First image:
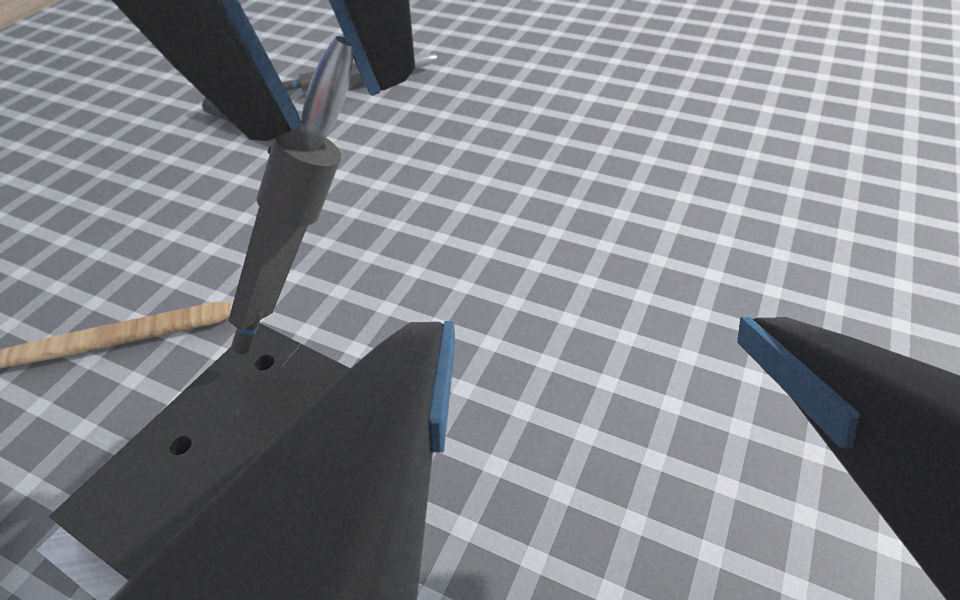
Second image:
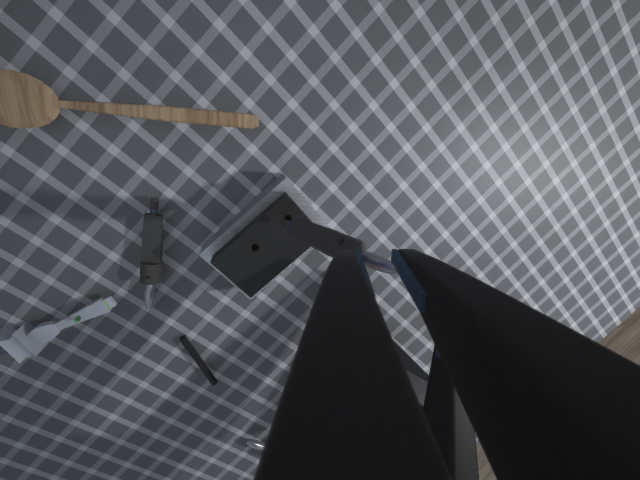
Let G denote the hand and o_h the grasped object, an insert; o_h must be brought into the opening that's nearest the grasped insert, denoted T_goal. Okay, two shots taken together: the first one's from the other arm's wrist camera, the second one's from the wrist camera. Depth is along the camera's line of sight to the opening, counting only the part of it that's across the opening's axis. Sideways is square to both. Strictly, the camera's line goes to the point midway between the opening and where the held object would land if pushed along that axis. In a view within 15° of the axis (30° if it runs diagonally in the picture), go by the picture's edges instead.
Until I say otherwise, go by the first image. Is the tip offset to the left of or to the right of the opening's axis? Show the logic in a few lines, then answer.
Tip at [240, 347], opening at [264, 362]
Gap along the axis ≈ 6.9 mm
Pushed straight in, it lands at [249, 365]
Its miss has a component of 14.7 px to the left
Scale that way ≈ 4.48 px/mm
Offset = 14.7 / 4.48 = 3.3 mm
Answer: left
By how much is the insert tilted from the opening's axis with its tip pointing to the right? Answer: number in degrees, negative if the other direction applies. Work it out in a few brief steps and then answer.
Tip at [240, 347]
50 mm back along its center line: [301, 168]
If it were straight, that would be at [149, 164]
The difference has a component of 136.6 px to the right
At about 5.8 px/mm, that's 136.6 / 5.8 = 23.6 mm
Its tail end leans asin(23.6 / 50) = 28° that way, so its tip points to the left
Answer: -28
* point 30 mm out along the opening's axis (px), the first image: [221, 272]
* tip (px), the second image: [283, 222]
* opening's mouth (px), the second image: [288, 218]
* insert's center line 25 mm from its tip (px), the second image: [311, 234]
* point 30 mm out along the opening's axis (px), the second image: [294, 235]
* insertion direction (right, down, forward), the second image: [-0.20, -0.33, 0.92]
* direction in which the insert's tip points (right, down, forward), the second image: [-0.65, -0.28, 0.70]
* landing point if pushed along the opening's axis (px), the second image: [282, 218]
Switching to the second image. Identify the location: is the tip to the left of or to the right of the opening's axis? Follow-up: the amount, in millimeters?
3.2 mm left
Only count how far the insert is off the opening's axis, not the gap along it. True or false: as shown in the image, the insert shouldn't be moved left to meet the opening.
True
